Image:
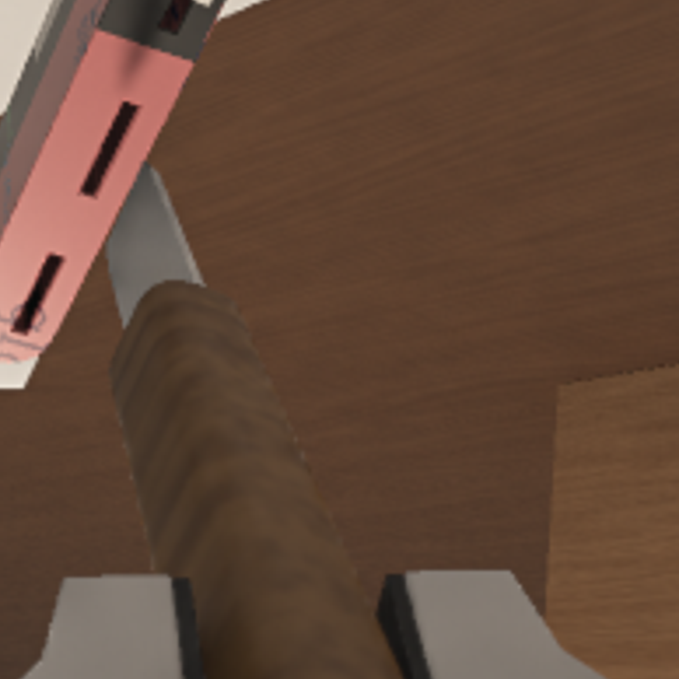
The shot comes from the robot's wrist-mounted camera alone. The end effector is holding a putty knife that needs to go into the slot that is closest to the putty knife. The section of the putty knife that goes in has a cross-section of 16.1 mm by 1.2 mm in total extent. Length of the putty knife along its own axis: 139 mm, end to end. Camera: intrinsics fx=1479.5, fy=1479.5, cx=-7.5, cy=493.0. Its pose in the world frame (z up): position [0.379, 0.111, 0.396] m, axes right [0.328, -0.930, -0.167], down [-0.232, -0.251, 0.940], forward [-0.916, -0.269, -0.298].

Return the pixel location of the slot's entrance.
(108,150)
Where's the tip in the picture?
(126,202)
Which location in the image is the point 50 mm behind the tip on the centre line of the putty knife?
(172,339)
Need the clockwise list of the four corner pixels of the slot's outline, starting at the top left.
(123,102), (139,107), (94,196), (80,191)
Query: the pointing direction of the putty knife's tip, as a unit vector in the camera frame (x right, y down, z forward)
[-0.03, -0.51, 0.86]
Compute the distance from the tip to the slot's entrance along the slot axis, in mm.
13 mm
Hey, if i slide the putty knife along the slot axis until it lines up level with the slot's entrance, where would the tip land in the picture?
(120,153)
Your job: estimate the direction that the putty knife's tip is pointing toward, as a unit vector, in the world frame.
[-0.68, -0.07, -0.73]
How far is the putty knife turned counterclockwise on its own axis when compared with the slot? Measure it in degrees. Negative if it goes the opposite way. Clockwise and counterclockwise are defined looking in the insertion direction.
-1
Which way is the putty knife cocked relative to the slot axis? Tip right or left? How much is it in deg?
Left, 4°
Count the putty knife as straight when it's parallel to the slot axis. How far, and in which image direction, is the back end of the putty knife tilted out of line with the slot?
4° to the right
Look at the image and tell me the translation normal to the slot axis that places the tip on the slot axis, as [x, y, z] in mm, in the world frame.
[-0.1, 2.0, 0.0]
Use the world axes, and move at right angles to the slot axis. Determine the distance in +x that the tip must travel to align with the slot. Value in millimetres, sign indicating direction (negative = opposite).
0
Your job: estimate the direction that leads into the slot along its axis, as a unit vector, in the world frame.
[-0.48, 0.00, -0.88]
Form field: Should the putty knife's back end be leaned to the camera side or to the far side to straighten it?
The back end should be leaned 15° to the far side.
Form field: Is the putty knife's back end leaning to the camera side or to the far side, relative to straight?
The back end leans 15° to the camera side.
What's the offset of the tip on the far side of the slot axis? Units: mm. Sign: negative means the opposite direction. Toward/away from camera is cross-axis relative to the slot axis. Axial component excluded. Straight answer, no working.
+1
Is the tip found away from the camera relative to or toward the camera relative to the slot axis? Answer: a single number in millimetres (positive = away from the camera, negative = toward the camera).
+1
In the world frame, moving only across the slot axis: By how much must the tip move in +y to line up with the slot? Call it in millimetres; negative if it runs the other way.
+2
